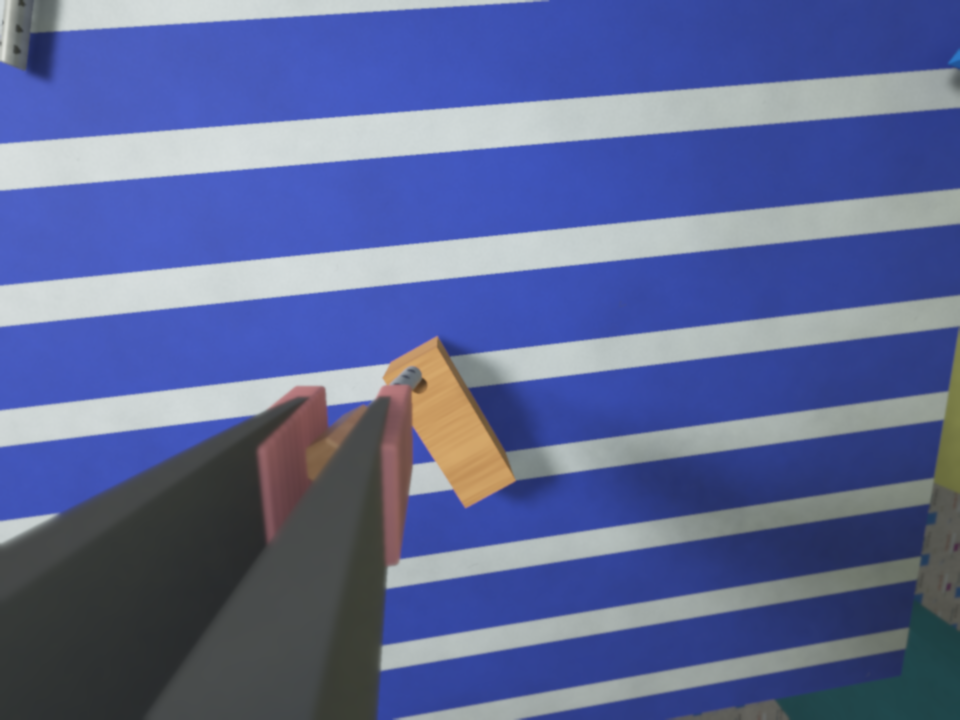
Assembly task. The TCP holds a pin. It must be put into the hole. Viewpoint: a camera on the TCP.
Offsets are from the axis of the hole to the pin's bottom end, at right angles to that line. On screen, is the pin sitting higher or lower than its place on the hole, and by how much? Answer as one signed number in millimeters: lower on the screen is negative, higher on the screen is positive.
+8.9 mm
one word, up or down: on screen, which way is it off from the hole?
up
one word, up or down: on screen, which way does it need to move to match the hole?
down
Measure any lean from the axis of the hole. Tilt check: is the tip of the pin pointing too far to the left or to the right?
right
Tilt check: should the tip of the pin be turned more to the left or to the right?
left
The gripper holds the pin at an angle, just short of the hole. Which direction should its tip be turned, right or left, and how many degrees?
Left, 11 degrees
